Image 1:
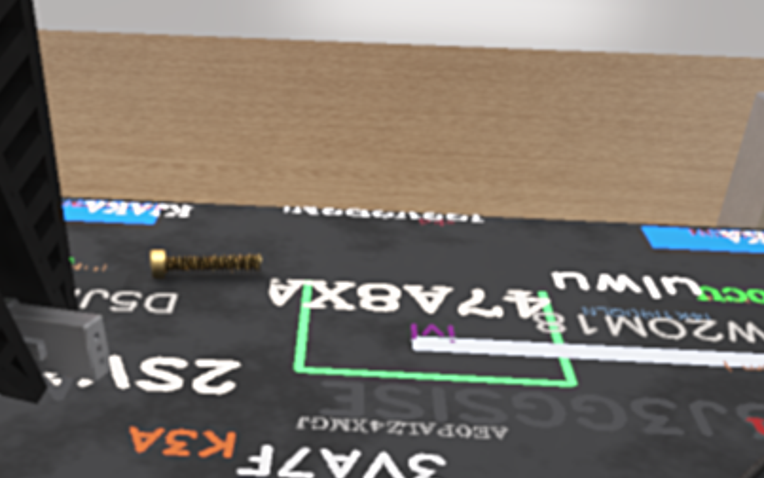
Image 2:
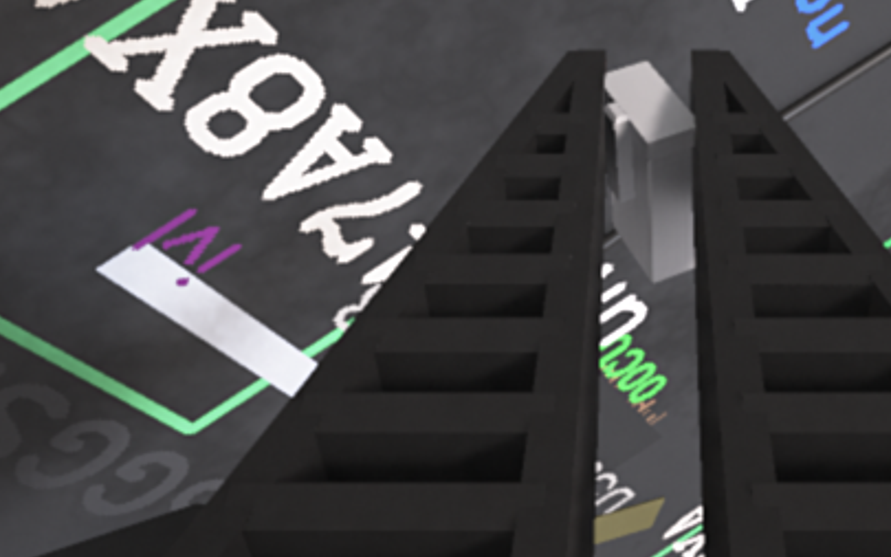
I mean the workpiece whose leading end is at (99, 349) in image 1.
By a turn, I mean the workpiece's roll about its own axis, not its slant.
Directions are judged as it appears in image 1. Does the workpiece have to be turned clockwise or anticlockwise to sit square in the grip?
Anticlockwise
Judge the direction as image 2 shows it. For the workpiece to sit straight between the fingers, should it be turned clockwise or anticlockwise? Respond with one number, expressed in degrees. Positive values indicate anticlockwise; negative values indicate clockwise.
-25.9
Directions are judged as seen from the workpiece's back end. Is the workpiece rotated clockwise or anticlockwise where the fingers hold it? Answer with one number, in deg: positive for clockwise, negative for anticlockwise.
-25.9
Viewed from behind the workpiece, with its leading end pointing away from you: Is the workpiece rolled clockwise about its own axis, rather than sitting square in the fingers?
No
